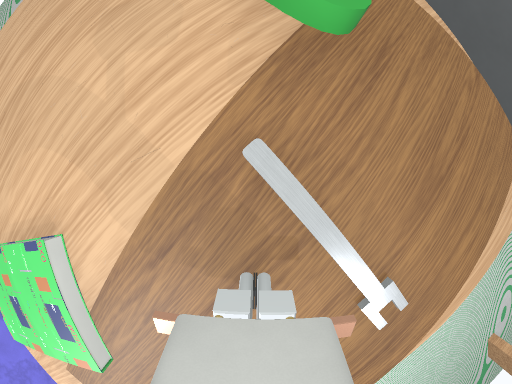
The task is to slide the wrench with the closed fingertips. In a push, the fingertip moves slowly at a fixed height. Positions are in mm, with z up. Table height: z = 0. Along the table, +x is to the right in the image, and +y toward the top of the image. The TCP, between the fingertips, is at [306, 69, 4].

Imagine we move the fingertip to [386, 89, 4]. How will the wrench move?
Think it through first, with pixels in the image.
The push goes from [255, 281] to [369, 249].
In the image, it goes mostly right.
The center of mass is at [344, 254].
The push's line passes through the center of mass.
Pushing right, through the center of mass, slides it with almost no turn.
Answer: It slides along with almost no turn.
